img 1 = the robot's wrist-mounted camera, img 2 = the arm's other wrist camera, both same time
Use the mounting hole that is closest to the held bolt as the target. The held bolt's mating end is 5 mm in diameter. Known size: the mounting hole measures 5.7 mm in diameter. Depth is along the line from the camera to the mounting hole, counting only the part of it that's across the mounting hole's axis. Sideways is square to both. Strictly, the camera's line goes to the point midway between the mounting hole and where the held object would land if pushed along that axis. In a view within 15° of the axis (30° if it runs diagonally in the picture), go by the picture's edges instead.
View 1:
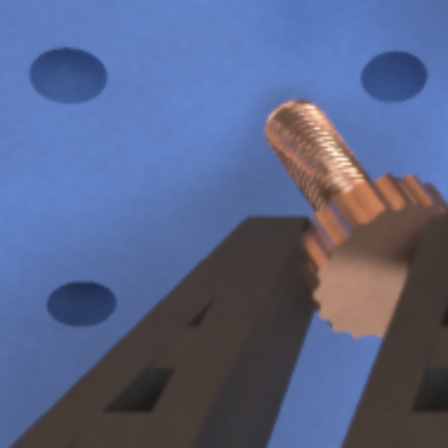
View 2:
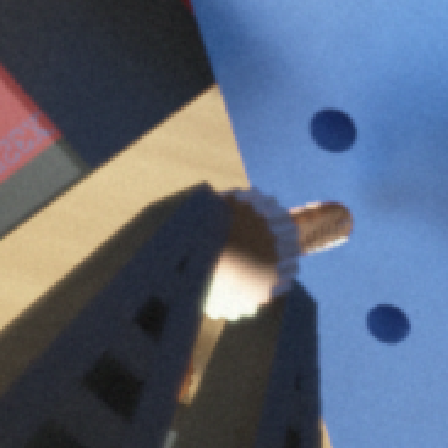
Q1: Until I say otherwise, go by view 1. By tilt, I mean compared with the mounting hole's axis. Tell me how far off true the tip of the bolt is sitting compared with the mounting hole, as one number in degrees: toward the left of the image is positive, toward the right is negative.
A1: 19°
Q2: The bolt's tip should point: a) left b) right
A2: b
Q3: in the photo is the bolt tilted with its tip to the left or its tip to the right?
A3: left
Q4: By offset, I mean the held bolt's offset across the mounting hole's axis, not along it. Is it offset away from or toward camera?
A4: Toward
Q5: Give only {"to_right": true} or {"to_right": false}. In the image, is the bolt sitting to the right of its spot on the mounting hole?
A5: {"to_right": false}
